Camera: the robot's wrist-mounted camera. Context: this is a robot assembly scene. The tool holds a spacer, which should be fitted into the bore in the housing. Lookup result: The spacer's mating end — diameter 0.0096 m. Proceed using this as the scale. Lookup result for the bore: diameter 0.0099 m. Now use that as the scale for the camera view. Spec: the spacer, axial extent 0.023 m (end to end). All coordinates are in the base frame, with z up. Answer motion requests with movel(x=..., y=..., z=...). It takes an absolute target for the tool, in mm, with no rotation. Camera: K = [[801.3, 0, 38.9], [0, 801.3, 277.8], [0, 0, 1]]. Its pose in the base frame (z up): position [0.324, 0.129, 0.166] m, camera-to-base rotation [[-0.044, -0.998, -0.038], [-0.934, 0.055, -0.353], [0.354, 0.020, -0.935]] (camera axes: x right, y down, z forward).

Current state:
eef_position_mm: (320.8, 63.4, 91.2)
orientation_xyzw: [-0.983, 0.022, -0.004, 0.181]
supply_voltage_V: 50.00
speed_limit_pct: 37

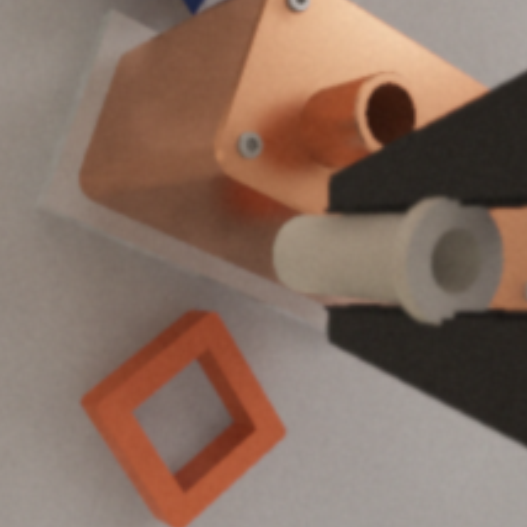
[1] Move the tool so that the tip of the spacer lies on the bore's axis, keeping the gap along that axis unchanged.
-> movel(x=340.6, y=37.3, z=91.2)
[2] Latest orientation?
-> [-0.983, 0.022, -0.004, 0.181]
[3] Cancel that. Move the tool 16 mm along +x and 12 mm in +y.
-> movel(x=336.8, y=75.4, z=91.2)
